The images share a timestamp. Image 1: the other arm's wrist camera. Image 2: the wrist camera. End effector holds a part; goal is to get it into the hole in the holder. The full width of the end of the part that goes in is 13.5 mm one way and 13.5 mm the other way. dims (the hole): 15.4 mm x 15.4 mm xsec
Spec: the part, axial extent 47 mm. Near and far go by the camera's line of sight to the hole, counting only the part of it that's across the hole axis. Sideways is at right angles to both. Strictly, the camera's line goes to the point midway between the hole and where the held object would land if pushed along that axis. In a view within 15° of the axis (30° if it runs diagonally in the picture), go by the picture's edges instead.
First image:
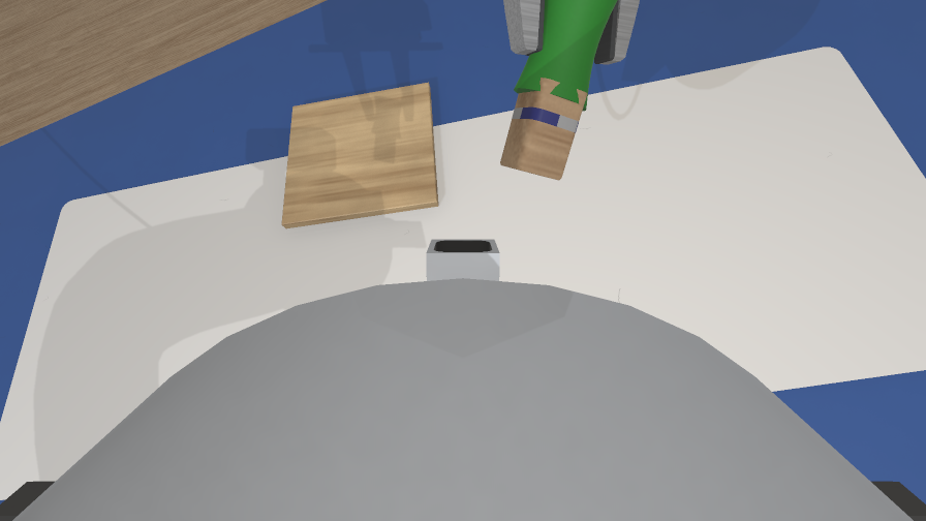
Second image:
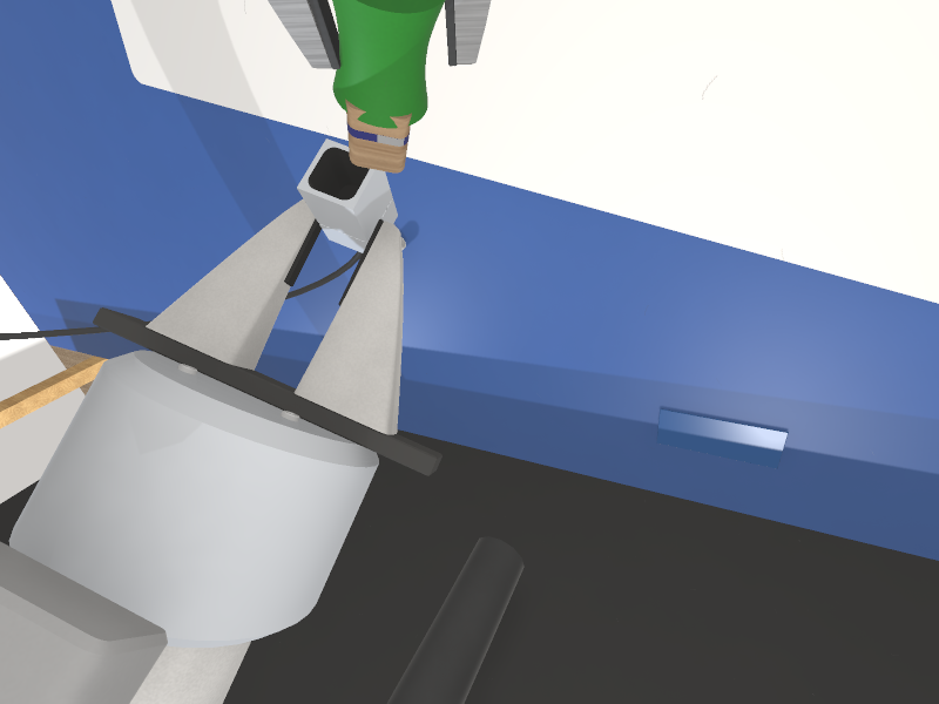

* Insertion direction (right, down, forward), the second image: [0.01, 0.26, 0.97]
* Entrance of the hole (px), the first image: (462, 245)
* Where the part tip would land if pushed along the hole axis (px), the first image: (526, 245)
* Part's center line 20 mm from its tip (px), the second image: (381, 90)
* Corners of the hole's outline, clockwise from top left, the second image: (328, 144), (374, 161), (350, 203), (303, 185)
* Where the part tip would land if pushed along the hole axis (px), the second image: (392, 192)
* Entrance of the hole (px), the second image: (339, 173)
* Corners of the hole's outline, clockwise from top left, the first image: (436, 240), (489, 240), (493, 252), (432, 252)
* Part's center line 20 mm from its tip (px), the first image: (551, 94)

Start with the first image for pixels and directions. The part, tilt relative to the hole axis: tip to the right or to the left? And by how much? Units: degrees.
14 degrees left

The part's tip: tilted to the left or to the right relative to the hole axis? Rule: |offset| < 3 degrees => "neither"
Left

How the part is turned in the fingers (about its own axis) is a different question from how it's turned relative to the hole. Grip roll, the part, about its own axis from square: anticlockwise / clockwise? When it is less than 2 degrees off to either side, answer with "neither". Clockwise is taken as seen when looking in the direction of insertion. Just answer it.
Clockwise
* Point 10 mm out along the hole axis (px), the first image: (462, 209)

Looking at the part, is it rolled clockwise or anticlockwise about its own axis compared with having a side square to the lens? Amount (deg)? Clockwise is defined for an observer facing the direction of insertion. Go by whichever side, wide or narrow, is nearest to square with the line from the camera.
28 degrees anticlockwise

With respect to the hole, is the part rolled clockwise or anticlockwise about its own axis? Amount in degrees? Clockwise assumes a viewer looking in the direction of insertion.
19 degrees anticlockwise

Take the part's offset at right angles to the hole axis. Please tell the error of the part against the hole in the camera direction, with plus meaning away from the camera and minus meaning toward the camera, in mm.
+1.7 mm

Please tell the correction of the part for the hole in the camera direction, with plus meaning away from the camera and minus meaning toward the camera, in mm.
-1.7 mm
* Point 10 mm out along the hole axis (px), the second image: (328, 150)
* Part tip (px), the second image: (379, 146)
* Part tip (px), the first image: (529, 172)
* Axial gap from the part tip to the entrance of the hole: 19.6 mm
